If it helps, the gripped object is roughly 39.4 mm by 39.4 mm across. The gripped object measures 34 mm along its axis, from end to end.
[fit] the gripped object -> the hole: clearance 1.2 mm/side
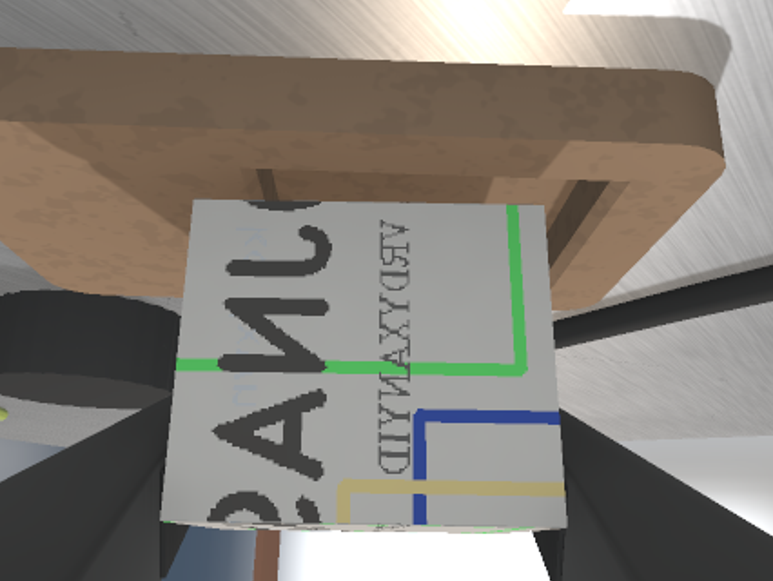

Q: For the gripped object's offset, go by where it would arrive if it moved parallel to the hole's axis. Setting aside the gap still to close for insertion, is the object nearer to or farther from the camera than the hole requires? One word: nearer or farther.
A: nearer
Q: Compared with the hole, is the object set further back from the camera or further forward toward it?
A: Further forward
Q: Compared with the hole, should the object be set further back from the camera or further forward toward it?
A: Further back
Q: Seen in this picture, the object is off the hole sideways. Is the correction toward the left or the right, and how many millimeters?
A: Toward the right, 7.3 mm
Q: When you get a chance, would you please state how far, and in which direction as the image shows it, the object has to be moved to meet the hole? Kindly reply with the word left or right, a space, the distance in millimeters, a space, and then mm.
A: right 7.3 mm
